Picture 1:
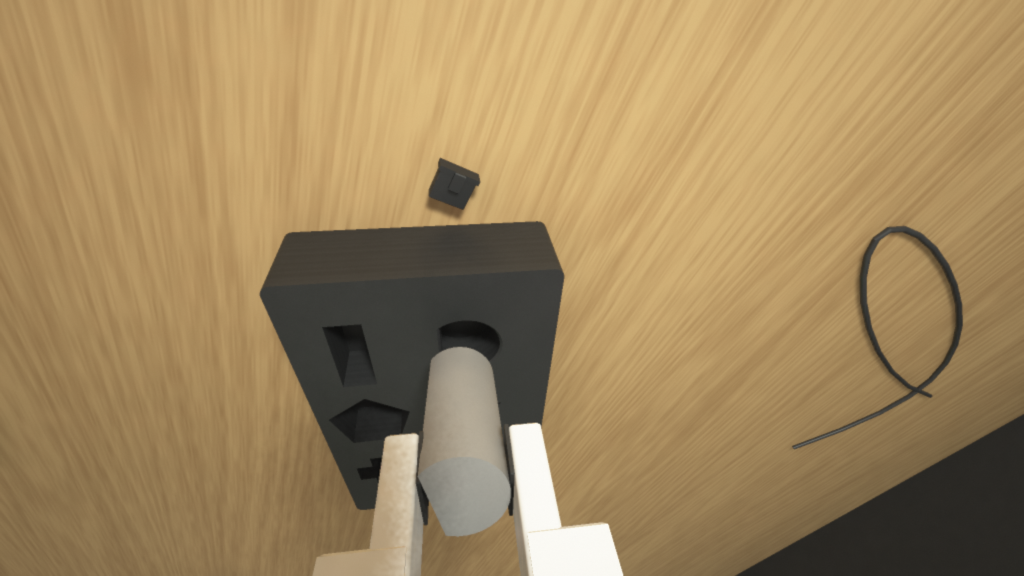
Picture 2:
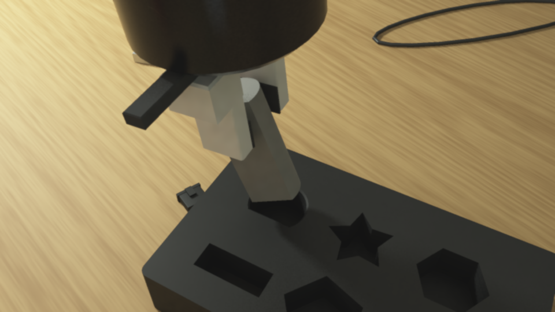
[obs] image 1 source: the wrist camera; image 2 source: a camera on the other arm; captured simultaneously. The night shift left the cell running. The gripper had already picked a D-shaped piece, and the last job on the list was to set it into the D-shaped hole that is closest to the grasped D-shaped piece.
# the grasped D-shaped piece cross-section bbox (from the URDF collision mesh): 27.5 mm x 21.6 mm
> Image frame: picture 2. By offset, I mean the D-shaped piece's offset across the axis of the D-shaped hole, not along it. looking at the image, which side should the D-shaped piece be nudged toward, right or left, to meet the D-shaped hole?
right
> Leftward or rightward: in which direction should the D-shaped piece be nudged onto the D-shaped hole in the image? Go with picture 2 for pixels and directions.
Rightward
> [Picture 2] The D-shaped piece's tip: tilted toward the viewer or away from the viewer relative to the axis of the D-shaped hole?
Toward
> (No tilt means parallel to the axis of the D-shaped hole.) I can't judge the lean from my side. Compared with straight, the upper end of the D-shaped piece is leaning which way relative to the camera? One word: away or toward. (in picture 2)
away
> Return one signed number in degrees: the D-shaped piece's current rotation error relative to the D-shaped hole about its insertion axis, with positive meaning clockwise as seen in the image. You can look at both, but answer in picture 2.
-15.2
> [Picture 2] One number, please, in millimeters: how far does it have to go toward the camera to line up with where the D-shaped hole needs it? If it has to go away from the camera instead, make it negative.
-2.7 mm
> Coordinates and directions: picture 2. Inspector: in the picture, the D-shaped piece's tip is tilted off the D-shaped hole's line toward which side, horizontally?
Right
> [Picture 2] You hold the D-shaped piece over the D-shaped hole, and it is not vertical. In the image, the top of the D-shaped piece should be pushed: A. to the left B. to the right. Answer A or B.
B
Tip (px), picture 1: [459, 377]
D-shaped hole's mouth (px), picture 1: [464, 348]
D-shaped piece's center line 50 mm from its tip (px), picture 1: [459, 467]
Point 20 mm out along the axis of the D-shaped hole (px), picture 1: [467, 385]
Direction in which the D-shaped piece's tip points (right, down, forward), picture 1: [-0.12, -0.34, 0.93]
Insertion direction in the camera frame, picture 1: [-0.15, -0.65, 0.74]
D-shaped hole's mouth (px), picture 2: [278, 204]
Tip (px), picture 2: [275, 190]
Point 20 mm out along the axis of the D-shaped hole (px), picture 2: [278, 180]
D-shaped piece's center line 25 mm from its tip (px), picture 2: [259, 154]
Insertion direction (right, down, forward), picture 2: [0.00, 0.69, 0.73]
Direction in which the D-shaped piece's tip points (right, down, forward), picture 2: [0.33, 0.74, 0.58]
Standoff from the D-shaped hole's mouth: 15.4 mm
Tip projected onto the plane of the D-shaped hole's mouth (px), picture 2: [275, 208]
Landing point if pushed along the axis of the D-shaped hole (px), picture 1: [457, 349]
